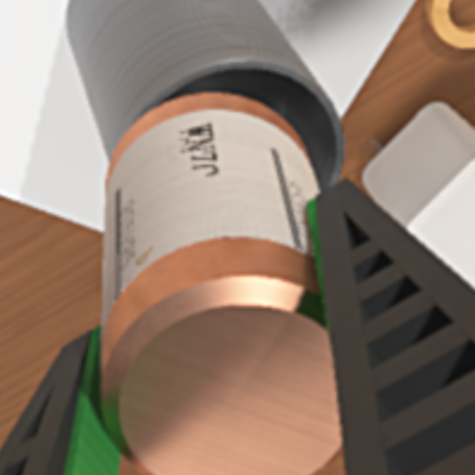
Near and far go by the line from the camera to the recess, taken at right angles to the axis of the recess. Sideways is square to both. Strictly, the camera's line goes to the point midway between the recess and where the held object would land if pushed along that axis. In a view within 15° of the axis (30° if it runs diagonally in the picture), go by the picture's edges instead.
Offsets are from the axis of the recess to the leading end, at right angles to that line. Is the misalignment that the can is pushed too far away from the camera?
No
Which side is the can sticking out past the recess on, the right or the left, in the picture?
left
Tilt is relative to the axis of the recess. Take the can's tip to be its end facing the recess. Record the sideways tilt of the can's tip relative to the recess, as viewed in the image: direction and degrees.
Right, 8°
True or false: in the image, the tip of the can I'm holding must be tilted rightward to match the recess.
False
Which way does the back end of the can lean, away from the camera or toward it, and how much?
Toward the camera, 5 degrees.
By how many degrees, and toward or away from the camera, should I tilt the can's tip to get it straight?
5 degrees, toward the camera.
